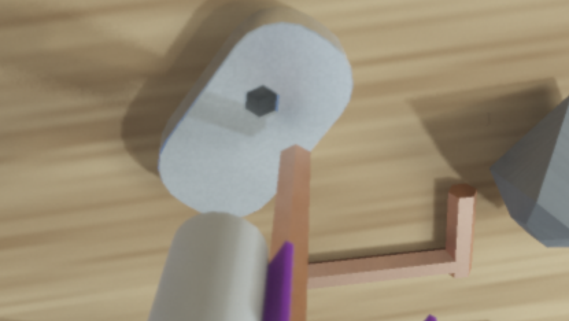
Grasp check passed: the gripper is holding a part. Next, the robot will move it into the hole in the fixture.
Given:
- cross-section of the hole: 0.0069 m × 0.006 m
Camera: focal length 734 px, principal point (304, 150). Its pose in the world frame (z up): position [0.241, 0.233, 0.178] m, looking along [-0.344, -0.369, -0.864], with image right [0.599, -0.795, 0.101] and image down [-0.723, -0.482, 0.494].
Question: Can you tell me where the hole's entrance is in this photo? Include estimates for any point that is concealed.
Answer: (261, 102)

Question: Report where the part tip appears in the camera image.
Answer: (295, 158)

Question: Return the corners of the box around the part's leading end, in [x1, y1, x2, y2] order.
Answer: [280, 143, 310, 172]

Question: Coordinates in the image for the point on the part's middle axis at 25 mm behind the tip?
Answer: (290, 233)

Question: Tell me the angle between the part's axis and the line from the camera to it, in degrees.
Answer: 29°

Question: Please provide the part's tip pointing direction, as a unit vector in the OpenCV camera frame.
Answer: [0.02, -0.47, 0.88]

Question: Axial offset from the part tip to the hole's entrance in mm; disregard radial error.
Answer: 8.7 mm

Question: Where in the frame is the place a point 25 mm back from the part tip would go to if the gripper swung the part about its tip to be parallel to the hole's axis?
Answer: (309, 236)

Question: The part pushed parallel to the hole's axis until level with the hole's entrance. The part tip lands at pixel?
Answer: (291, 136)

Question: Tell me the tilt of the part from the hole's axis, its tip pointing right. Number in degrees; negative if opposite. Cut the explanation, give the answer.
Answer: 7

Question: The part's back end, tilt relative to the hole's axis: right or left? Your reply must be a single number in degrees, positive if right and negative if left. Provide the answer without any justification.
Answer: -7

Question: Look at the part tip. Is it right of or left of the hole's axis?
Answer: right

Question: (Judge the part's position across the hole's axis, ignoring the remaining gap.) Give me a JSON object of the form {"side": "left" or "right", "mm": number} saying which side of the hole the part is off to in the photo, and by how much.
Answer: {"side": "right", "mm": 4.9}

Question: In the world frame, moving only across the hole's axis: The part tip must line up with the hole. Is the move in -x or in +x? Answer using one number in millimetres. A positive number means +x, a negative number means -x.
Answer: 2.7

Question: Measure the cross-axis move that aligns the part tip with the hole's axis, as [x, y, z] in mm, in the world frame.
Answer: [2.7, 9.3, 0.0]

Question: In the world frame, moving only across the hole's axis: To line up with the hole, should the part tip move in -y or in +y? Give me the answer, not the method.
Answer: +y

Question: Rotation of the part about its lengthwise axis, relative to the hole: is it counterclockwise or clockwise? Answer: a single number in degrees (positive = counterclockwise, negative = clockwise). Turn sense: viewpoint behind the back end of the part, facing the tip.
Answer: 6

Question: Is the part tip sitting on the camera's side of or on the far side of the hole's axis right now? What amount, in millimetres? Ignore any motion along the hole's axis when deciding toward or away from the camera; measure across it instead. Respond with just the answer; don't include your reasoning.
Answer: far side, 8.4 mm

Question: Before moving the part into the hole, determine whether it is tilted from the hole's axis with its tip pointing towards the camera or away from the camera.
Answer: away

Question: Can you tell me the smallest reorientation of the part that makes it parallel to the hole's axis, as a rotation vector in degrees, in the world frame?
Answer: [7, 3, 0]
